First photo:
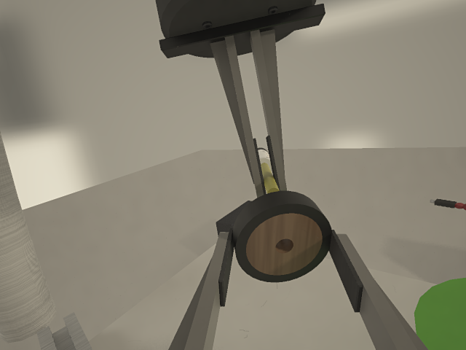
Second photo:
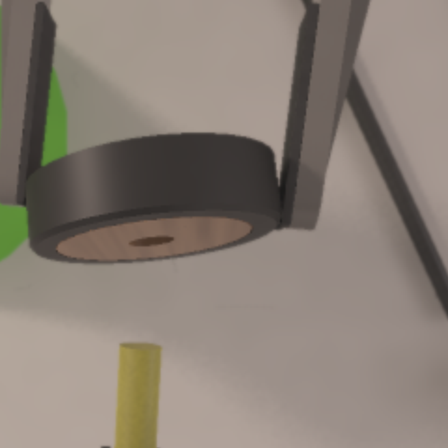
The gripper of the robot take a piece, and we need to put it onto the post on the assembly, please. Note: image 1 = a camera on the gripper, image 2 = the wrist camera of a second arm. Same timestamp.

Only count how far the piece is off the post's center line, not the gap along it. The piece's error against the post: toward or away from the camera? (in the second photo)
Away
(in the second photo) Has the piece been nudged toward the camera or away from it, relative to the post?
Away from it
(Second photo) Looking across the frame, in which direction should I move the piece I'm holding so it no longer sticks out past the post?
To the left.
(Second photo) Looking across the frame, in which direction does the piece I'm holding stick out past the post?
To the right.
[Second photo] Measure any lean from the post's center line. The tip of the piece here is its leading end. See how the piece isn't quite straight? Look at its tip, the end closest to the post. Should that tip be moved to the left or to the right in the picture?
Left
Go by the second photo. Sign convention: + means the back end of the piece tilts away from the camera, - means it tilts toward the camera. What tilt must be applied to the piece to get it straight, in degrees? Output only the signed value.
-13
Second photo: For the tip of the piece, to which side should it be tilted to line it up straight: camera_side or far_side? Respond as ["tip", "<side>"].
["tip", "far_side"]
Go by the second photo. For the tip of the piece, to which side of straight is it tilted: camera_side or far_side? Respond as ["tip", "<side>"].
["tip", "camera_side"]
